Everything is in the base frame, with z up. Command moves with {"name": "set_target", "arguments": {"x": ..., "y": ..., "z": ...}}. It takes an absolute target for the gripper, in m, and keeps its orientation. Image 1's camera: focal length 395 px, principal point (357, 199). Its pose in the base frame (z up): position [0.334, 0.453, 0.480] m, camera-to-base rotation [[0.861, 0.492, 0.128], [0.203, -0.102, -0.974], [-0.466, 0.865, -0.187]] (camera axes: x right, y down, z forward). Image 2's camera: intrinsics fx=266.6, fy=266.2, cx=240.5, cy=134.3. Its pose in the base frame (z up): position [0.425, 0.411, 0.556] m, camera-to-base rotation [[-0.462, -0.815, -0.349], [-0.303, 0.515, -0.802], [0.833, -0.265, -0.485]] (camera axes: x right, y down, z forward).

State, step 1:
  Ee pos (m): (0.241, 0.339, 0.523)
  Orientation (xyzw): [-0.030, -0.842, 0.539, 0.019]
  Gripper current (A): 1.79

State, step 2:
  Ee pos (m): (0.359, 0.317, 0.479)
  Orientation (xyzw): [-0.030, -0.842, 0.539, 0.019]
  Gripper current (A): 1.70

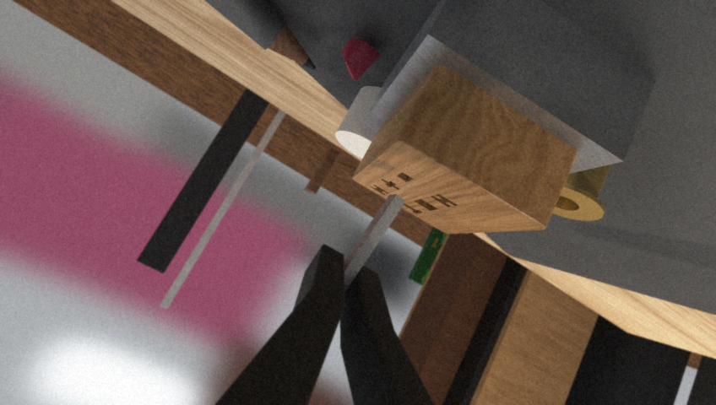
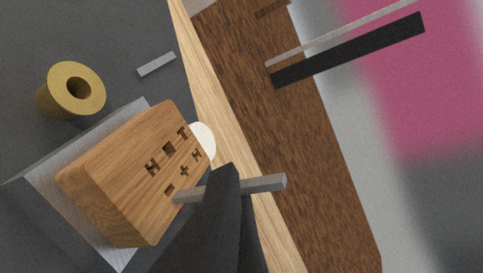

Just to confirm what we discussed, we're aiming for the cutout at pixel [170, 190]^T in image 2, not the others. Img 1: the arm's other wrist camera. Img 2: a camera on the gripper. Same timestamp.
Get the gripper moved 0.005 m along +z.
{"name": "set_target", "arguments": {"x": 0.359, "y": 0.317, "z": 0.484}}
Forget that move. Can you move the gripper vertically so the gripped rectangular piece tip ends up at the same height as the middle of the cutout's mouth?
{"name": "set_target", "arguments": {"x": 0.359, "y": 0.317, "z": 0.469}}
